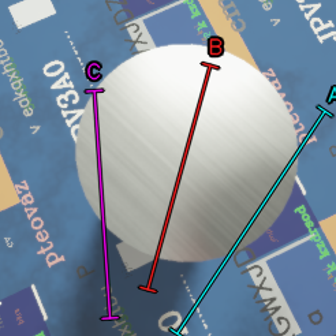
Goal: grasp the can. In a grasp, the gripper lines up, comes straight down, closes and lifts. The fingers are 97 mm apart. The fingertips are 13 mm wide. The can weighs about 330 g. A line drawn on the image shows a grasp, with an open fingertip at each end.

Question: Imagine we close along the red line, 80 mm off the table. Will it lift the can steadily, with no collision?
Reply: Yes.
